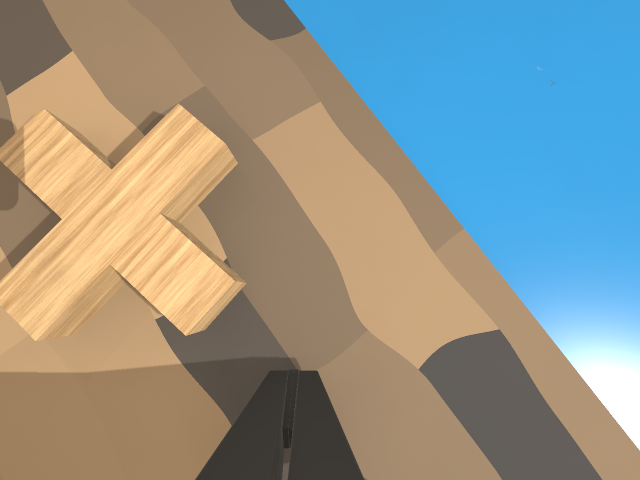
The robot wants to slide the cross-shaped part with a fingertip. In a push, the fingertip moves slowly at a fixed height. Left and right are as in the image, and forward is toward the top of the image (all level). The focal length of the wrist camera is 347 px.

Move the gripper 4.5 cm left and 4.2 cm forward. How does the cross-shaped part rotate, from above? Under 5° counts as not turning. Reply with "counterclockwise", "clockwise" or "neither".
neither

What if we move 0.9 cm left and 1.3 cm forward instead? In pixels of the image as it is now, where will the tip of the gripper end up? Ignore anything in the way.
[271, 342]
